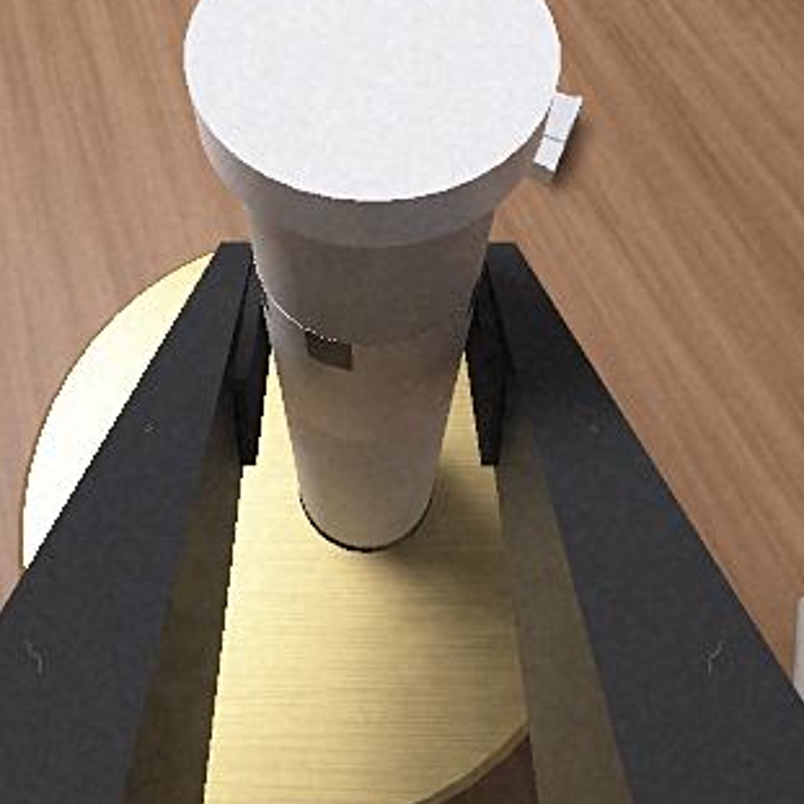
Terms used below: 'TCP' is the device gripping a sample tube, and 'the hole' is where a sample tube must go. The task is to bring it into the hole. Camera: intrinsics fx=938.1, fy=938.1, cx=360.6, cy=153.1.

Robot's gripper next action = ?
It's lined up and straight, so guide it straight in.
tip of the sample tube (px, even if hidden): (365, 477)
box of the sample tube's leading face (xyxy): [306, 419, 425, 540]
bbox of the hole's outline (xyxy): [298, 414, 433, 552]
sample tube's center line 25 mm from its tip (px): (366, 428)
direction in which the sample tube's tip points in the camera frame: [0.00, 0.57, 0.82]
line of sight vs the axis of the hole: 15.5 deg
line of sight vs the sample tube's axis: 15.7 deg
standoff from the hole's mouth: 1.8 mm
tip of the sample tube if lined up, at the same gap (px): (365, 477)
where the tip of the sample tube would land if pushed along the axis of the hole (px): (365, 480)
